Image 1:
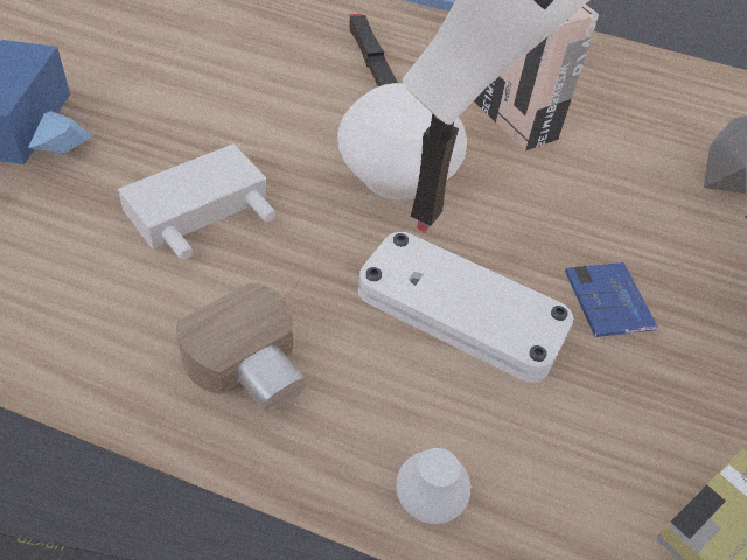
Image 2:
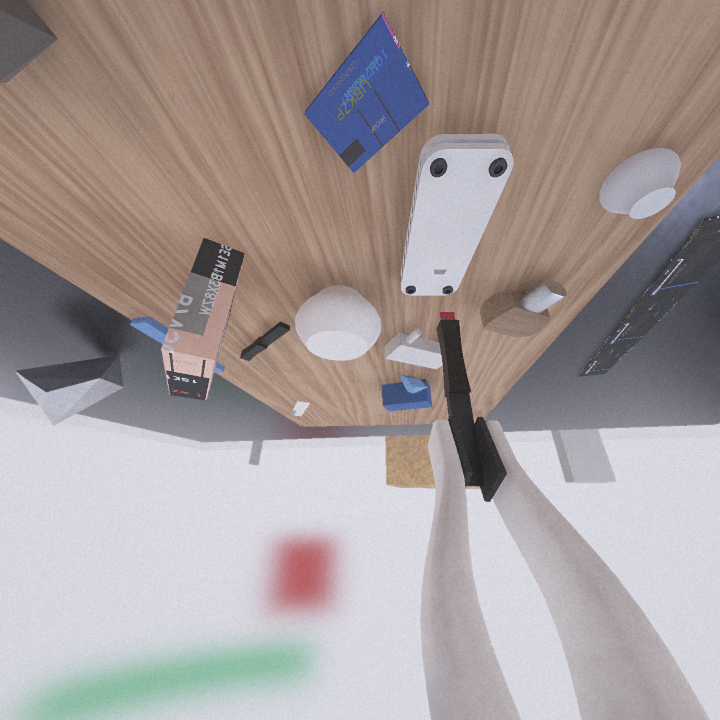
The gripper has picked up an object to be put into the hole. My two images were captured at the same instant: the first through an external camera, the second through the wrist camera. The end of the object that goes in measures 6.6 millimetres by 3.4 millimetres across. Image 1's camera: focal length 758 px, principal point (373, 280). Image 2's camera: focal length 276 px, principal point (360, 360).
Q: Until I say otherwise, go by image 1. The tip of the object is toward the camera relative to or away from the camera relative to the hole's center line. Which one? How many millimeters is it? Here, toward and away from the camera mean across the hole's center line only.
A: 0.0 mm
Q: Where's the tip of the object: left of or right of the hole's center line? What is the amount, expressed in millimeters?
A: 0.0 mm
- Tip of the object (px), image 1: (424, 226)
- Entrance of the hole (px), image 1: (415, 277)
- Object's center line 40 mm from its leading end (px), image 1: (441, 129)
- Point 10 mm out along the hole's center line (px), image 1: (418, 259)
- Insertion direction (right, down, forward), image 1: [-0.07, 0.65, 0.75]
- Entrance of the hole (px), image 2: (439, 271)
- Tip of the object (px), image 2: (446, 314)
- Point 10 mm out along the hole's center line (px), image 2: (442, 287)
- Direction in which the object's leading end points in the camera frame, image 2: [0.02, -0.90, 0.44]
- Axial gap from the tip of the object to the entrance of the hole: 26.2 mm
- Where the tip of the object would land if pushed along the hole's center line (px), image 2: (439, 271)
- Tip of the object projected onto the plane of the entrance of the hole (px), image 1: (415, 277)
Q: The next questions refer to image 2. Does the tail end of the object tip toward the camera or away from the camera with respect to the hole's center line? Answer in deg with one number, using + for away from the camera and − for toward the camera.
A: 0
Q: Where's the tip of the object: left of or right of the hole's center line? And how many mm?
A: 0.0 mm
